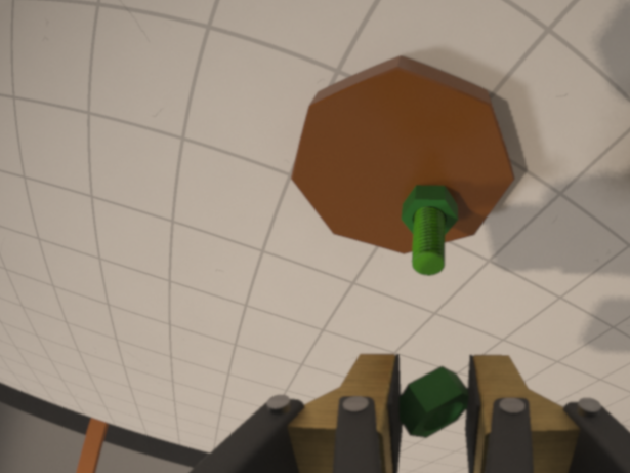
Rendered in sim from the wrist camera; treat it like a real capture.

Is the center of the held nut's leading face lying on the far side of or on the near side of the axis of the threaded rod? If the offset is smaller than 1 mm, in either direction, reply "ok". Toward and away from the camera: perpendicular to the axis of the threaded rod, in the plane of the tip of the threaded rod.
Far side
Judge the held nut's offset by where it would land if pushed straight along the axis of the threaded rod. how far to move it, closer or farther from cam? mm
closer, 4.8 mm
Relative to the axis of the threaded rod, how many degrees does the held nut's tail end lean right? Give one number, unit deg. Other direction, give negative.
+32
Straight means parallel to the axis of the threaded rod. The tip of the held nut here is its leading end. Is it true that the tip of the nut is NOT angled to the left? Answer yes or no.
no
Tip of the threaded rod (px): [428, 265]
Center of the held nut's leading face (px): [424, 389]
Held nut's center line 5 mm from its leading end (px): [435, 405]
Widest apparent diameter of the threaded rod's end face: 33 px
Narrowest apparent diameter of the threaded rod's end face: 23 px
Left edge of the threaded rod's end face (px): [411, 264]
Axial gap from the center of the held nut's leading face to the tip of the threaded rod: 37.3 mm
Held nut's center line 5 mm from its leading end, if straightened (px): [424, 408]
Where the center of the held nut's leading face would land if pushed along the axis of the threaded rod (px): [427, 276]
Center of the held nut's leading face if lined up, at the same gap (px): [425, 380]
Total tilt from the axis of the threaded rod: 32°
